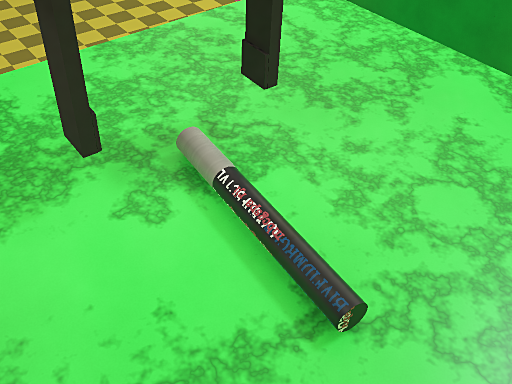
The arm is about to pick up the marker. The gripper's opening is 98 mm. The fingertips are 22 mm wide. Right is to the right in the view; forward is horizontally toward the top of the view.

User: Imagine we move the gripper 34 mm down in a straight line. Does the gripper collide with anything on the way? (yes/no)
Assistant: yes
